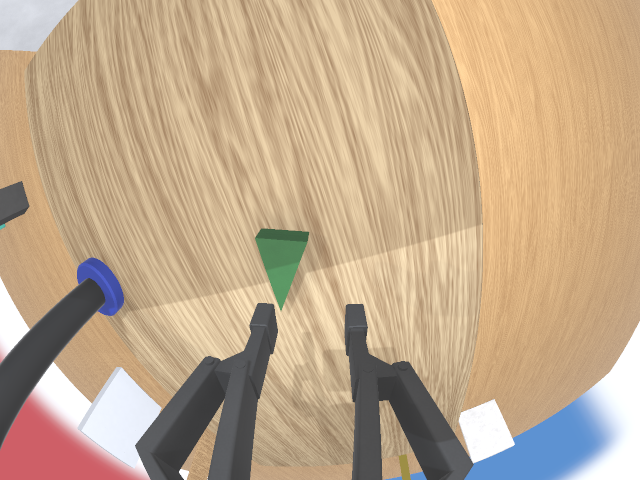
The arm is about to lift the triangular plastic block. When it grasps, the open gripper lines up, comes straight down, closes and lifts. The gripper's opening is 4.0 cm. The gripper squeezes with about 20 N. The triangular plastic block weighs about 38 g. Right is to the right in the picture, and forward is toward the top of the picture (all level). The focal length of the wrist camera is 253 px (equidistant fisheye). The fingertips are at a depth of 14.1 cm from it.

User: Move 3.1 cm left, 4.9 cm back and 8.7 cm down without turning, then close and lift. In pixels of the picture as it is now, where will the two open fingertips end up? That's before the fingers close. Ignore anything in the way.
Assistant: [265, 297] and [305, 298]

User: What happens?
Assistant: It's held firmly, and lifts cleanly.
